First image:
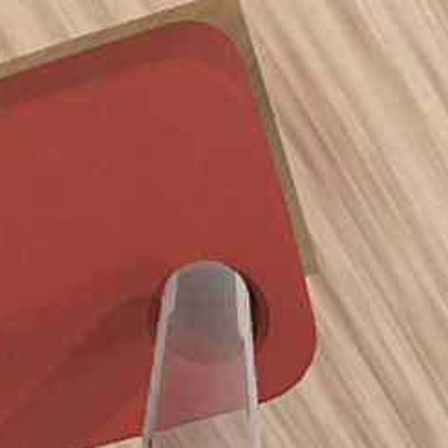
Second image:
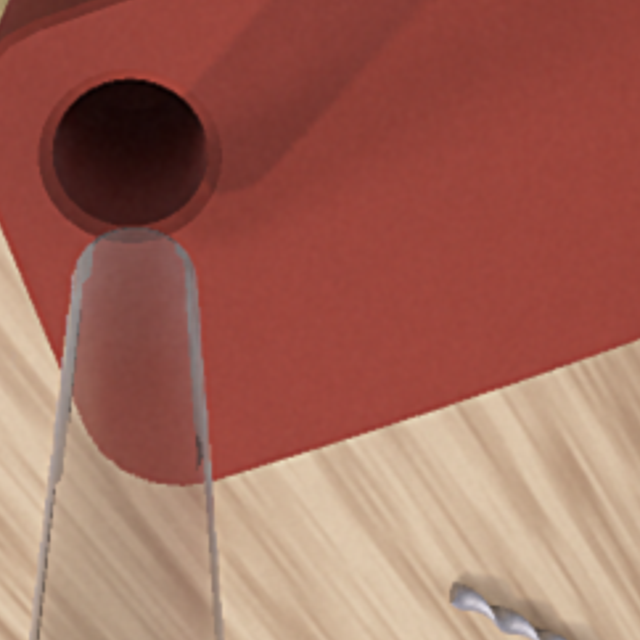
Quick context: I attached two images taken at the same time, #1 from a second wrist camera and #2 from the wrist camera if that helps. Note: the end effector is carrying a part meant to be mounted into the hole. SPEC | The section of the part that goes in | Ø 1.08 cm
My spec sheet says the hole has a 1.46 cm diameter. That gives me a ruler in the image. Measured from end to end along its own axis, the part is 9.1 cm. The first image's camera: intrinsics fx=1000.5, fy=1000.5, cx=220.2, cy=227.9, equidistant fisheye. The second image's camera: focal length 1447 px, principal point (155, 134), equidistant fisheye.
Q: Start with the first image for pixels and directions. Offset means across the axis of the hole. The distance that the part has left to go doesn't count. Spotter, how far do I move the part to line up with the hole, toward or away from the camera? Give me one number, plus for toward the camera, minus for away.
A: -8 mm
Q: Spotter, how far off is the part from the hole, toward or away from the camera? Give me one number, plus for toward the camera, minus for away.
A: +8 mm
